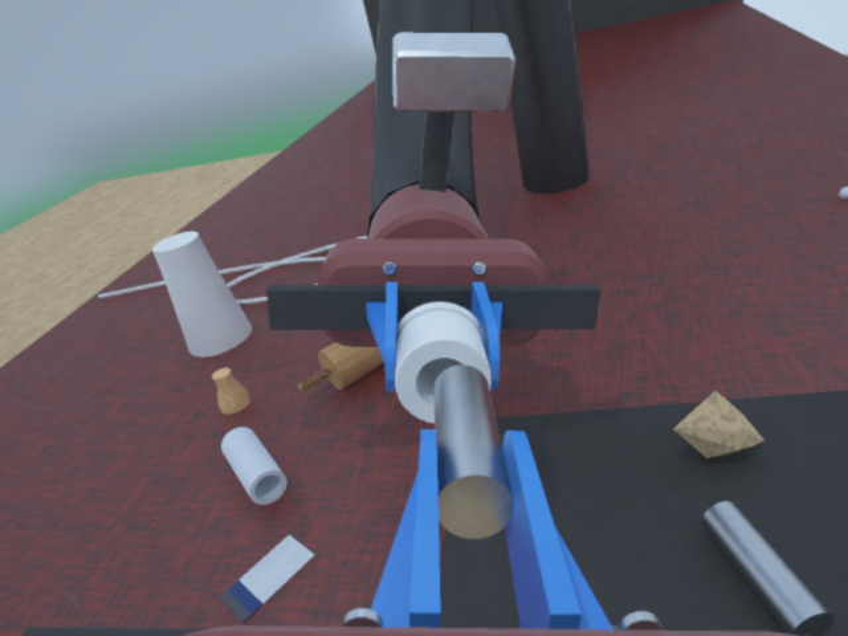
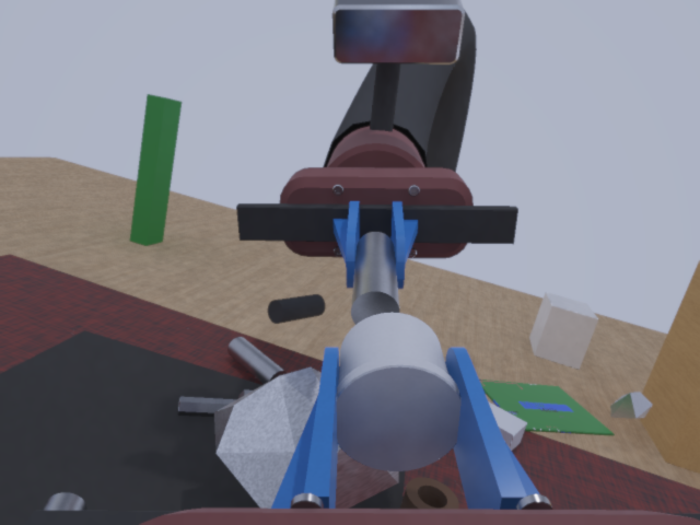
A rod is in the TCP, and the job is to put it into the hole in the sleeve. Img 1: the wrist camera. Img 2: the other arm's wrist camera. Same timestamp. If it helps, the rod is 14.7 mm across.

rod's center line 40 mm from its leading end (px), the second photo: (375, 258)
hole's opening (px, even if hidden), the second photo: (390, 355)

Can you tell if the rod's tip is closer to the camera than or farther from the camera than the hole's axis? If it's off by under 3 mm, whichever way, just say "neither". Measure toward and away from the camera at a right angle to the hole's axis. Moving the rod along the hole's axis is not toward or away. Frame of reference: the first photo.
closer

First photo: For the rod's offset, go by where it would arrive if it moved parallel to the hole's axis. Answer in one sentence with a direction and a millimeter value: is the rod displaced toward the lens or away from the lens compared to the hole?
It is displaced 4.8 mm toward the lens.
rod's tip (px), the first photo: (461, 389)
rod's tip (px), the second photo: (375, 312)
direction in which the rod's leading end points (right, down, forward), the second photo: [-0.05, 0.42, -0.91]
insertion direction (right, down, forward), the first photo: [-0.03, -0.37, 0.93]
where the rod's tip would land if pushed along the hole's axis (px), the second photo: (377, 339)
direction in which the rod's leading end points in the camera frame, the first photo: [0.01, -0.35, 0.94]
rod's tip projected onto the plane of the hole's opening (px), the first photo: (456, 365)
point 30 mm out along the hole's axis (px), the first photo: (451, 440)

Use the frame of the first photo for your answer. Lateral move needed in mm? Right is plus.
-4.6 mm
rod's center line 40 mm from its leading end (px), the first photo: (471, 481)
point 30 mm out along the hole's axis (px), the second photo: (384, 304)

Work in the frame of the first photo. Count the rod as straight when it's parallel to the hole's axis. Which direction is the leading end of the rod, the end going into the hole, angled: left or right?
right

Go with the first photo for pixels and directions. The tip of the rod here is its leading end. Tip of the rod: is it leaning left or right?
Right.
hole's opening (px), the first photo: (443, 383)
